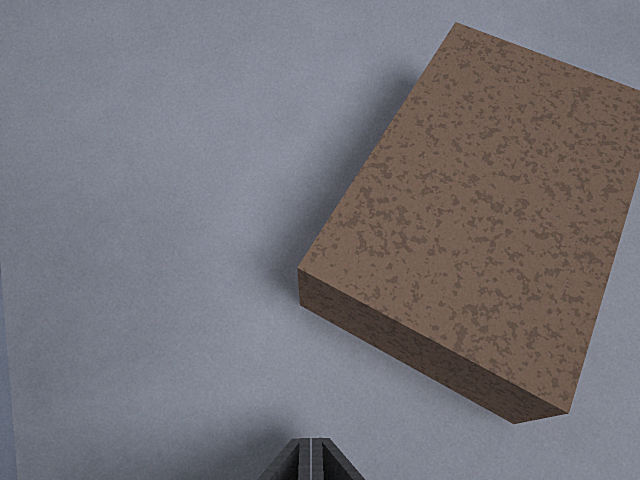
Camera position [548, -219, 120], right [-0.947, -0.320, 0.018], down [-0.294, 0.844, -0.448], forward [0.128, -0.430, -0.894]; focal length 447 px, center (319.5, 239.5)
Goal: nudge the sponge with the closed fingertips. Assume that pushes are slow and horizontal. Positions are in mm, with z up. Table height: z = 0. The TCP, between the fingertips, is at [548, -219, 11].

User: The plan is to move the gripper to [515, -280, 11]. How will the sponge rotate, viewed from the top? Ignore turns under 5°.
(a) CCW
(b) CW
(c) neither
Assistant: a

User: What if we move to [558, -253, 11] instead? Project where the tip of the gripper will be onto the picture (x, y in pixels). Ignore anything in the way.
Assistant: [318, 305]

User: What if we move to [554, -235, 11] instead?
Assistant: [308, 382]
